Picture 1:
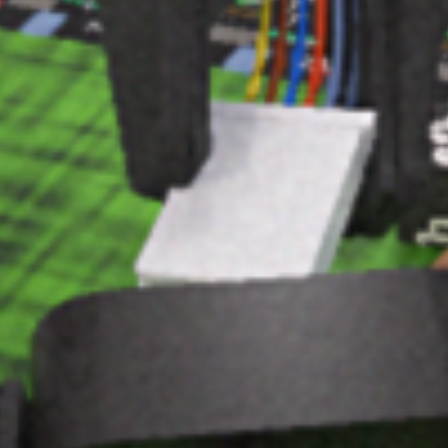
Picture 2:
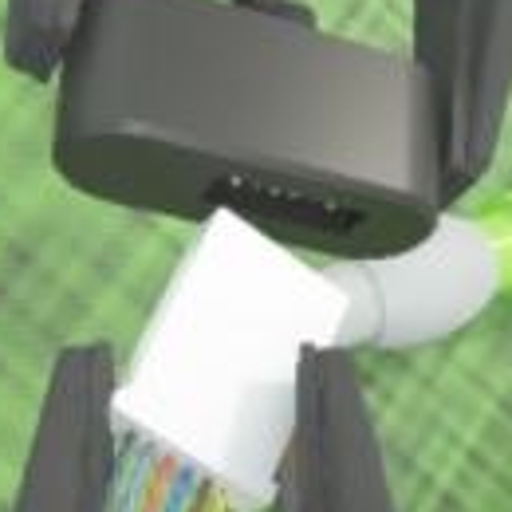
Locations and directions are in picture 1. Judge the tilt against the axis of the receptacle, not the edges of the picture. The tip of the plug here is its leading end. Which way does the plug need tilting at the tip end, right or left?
Right
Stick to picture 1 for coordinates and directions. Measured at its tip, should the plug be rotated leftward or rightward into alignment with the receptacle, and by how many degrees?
Rightward, 20°
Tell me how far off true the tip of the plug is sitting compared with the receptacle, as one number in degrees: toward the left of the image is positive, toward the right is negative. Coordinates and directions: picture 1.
20°
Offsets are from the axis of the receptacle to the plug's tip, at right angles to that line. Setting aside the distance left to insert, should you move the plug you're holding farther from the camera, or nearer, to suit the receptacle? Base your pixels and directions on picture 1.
Nearer
